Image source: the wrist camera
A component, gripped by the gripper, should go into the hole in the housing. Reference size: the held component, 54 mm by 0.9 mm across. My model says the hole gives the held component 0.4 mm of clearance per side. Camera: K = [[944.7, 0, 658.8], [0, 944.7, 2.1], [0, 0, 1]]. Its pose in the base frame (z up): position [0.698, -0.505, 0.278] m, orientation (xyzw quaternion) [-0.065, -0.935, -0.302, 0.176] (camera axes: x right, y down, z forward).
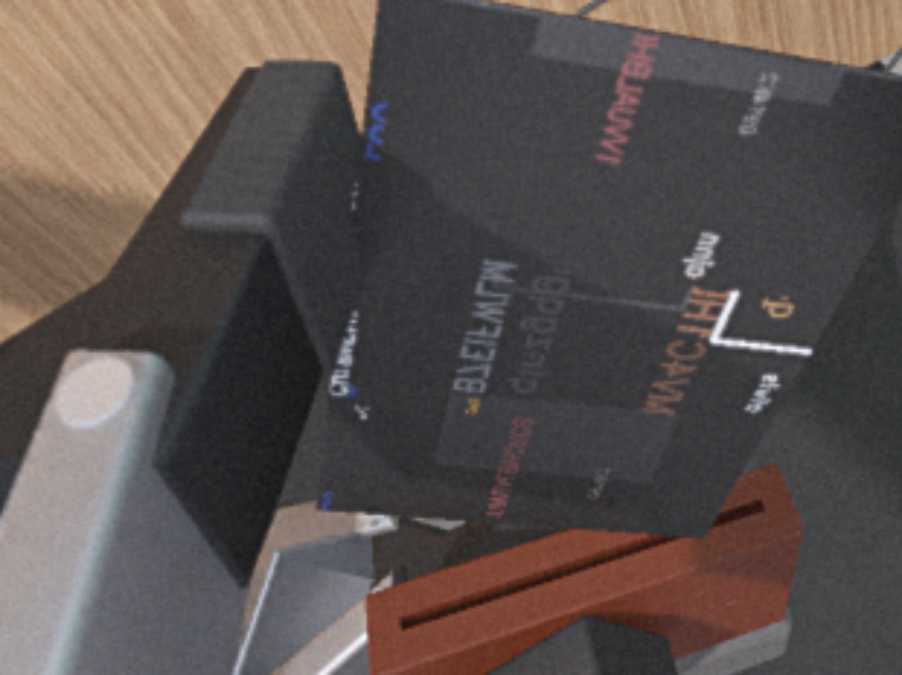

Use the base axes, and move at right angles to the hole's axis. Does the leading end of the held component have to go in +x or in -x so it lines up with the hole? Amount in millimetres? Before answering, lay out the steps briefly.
Move right ≈ 9.2 mm, along [-0.99, 0.01, 0.13]
Move away from the camera ≈ -2.3 mm, along [-0.13, -0.05, -0.99]
x: 9.2 × -0.99 + -2.3 × -0.13 = -8.8 mm
Answer: -x, 8.8 mm
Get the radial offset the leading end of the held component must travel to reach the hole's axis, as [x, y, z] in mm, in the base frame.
[-8.8, 0.2, 3.5]
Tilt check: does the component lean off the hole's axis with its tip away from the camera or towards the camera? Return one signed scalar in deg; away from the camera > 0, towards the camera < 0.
-1
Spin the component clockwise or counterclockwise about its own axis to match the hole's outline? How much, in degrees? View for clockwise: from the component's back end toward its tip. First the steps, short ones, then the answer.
Across its tip, its midline runs from x=327, y=508 to x=694, y=535
Matched to the hole, that would run from x=322, y=559 to x=685, y=491
So it's rolled about 14° clockwise
Answer: Counterclockwise, 14°
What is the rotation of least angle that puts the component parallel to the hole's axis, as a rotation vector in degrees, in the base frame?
[1, 1, 15]
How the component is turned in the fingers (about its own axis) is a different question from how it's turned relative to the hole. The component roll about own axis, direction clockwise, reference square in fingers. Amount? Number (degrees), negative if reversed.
-5
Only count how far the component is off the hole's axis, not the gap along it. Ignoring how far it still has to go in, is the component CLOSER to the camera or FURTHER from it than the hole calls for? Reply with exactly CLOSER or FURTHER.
FURTHER
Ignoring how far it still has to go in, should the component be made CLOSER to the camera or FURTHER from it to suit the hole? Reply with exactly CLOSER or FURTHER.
CLOSER
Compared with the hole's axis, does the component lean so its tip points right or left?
Left
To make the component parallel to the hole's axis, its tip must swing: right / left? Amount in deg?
Right, 16°
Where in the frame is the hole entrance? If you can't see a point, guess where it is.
x=590, y=561
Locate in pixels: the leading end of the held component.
x=517, y=522
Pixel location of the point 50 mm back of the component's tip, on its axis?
x=598, y=293
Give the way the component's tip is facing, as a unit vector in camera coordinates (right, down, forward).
[-0.26, 0.80, 0.54]
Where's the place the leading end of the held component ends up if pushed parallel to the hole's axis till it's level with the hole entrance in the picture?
x=525, y=561
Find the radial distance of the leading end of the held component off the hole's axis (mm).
9.5 mm
